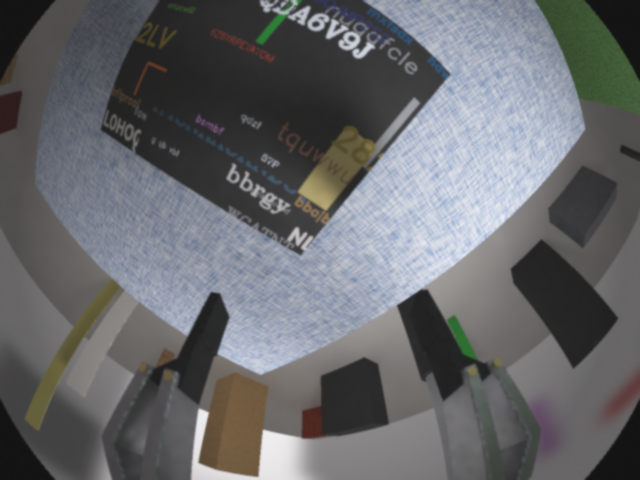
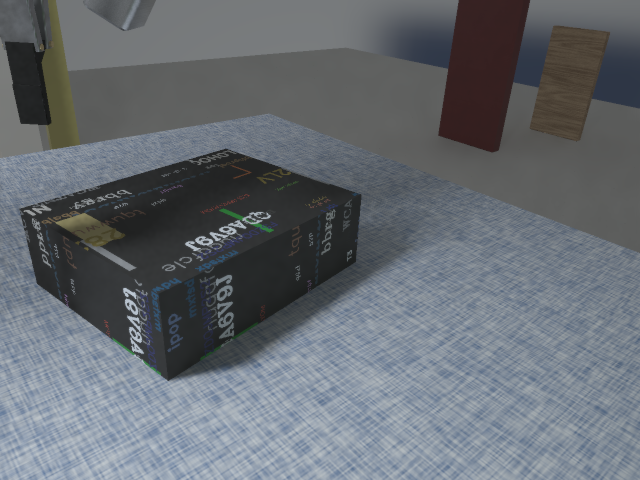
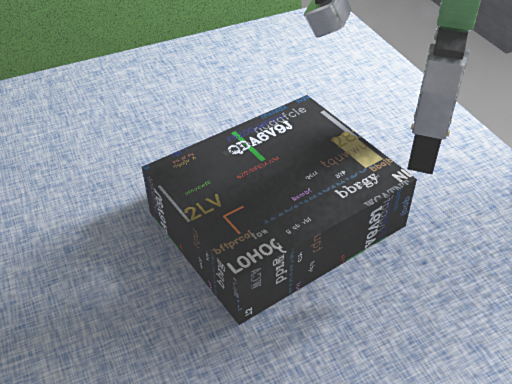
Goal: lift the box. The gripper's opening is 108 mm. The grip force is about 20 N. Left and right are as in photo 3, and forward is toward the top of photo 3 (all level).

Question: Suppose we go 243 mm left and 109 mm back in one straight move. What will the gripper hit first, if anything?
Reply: Nothing
